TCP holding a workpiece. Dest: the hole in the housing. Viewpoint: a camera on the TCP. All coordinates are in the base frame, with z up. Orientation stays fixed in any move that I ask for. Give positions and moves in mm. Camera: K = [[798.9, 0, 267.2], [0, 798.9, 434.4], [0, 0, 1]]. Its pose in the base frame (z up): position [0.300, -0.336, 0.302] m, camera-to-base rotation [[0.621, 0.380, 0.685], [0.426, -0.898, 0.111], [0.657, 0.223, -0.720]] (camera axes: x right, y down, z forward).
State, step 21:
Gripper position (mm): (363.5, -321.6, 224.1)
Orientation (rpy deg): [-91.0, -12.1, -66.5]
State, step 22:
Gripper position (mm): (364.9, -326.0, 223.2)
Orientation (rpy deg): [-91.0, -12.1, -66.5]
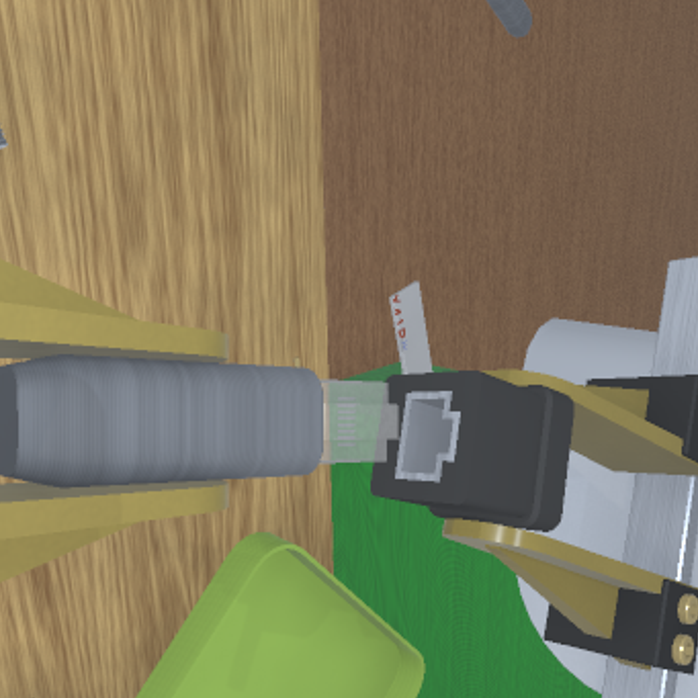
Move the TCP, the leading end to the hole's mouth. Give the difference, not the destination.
(11.1, 2.7, 1.4)
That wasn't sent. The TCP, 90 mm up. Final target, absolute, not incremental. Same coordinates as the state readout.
(364.9, -326.0, 313.2)
